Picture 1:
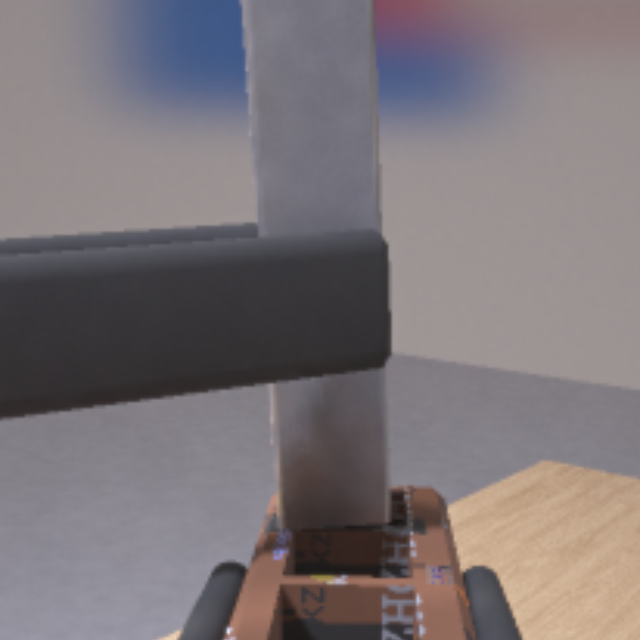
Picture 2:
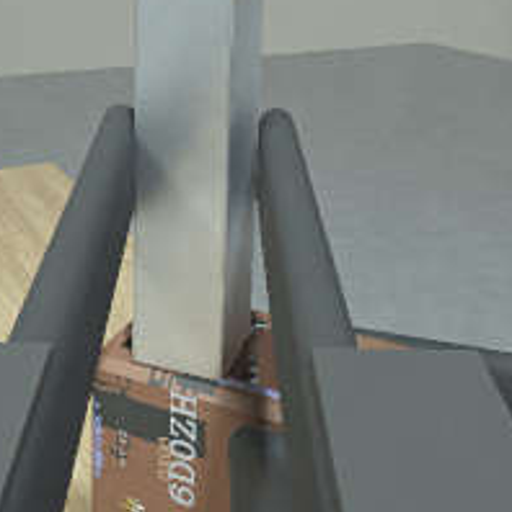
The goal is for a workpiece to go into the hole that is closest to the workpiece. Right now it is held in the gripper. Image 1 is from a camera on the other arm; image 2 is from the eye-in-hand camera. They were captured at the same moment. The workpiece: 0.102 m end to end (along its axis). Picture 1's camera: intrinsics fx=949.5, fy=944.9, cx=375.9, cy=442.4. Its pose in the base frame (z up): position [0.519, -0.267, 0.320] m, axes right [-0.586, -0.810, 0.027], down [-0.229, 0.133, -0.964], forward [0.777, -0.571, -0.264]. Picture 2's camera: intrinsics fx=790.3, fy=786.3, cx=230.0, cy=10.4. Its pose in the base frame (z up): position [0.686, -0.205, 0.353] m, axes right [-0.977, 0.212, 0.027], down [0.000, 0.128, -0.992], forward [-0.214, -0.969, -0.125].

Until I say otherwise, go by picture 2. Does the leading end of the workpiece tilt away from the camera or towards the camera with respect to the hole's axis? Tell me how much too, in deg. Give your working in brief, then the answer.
Leading end at (193, 342)
50 mm back along its center line: (198, 117)
If it were straight, that would be at (197, 112)
The difference has a component of 4.1 px towards the camera
At about 1.31 px/mm, that's 4.1 / 1.31 = 3.1 mm
Its rear end leans asin(3.1 / 50) = 4° that way, so its leading end points away from the camera
Answer: Away, 4°
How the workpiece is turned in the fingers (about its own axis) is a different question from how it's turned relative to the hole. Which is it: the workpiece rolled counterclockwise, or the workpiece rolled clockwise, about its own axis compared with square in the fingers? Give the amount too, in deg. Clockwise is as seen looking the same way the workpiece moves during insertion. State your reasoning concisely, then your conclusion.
Across its leading end, its midline runs from (149, 332) to (238, 352)
Square in the fingers, that would run from (145, 341) to (240, 343)
So it's rolled about 19° clockwise
Answer: Clockwise, 19°
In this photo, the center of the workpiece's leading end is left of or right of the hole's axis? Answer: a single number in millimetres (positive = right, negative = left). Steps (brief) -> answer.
Leading end at (193, 342), hole at (184, 334)
Gap along the axis ≈ 1.1 mm
Pushed straight in, it lands at (193, 347)
Its miss has a component of 8.9 px right
Scale that way ≈ 4.67 px/mm
Offset = 8.9 / 4.67 = 1.9 mm
Answer: 1.9
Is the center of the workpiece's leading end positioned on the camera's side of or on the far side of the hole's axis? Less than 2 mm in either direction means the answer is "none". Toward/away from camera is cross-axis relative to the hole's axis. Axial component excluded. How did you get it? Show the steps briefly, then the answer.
Picture 2: leading end at (193, 342), hole at (184, 334)
Picture 1: leading end at (332, 506), hole at (353, 506)
Let g be the gap along the axis, d the offset away from picture 2's camera, and s the offset to the right in picture 2
s ≈ 1.9 mm
In picture 2 it looks -1.6 mm out along the axis: 0.87 g + 0.5 d = -1.6
In picture 1 it looks -3.8 mm across the axis (right is positive): 0.91 d + 0.42 s = -3.8
Solving: g = 1.1 mm, d = -5.1 mm
Answer: Camera's side
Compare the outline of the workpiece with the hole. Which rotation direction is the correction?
Clockwise
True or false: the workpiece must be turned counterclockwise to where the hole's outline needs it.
False
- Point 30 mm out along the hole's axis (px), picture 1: (355, 350)
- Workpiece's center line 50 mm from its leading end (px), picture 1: (318, 232)
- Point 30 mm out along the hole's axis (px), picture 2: (186, 202)
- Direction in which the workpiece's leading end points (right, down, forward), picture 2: [-0.03, 0.98, 0.19]
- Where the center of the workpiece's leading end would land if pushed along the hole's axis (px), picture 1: (332, 512)
